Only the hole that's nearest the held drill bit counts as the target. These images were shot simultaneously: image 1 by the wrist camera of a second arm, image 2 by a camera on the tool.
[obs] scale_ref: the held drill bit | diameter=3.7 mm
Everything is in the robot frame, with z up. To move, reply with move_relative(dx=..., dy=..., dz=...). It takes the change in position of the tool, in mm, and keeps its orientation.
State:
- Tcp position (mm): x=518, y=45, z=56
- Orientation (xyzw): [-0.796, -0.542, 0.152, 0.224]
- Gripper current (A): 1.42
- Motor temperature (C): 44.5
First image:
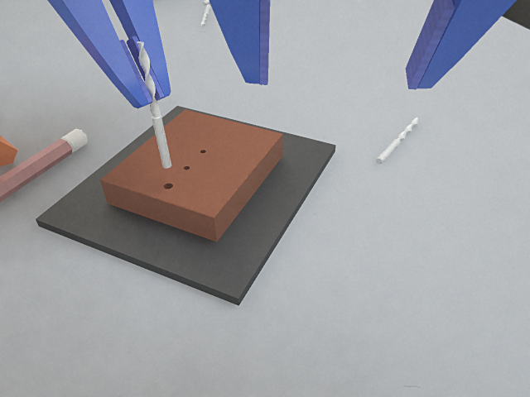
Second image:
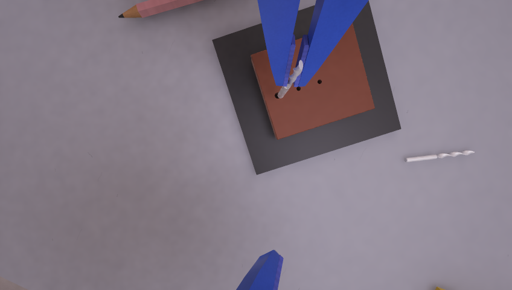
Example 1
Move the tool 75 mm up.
move_relative(dx=0, dy=0, dz=75)
